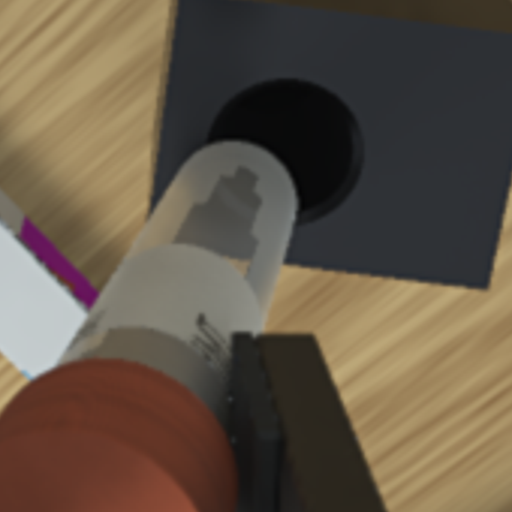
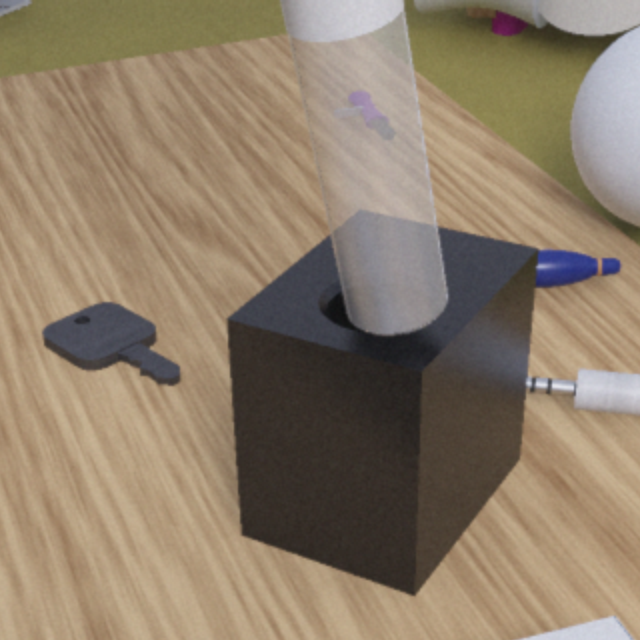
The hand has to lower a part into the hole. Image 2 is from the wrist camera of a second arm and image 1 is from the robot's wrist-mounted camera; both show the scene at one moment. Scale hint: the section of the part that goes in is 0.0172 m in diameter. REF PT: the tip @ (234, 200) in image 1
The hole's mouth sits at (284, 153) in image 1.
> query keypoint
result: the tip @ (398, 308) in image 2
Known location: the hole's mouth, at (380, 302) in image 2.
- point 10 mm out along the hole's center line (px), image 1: (289, 180)
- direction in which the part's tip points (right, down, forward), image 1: [0.18, -0.18, 0.97]
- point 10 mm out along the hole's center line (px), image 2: (381, 250)
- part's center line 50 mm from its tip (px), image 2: (346, 25)
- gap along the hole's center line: 0.003 m
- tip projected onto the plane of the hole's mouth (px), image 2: (397, 326)
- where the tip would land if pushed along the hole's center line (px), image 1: (233, 191)
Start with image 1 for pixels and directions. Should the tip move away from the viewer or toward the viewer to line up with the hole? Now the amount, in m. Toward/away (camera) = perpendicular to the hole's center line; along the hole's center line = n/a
toward, 0.005 m
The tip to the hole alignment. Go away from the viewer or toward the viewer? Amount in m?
toward, 0.005 m
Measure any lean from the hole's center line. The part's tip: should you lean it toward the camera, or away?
toward
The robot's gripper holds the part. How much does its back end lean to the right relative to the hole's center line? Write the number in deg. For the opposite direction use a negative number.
-7
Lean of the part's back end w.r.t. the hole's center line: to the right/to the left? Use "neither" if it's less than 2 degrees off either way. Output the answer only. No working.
left
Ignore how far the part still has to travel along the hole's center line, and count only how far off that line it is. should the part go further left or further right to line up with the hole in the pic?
further right
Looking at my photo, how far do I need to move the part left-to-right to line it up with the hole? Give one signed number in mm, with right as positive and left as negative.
+8 mm
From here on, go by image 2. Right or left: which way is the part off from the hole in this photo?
It's off to the right.
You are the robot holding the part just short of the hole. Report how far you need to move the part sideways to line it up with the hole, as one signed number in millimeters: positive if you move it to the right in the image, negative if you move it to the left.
-3 mm
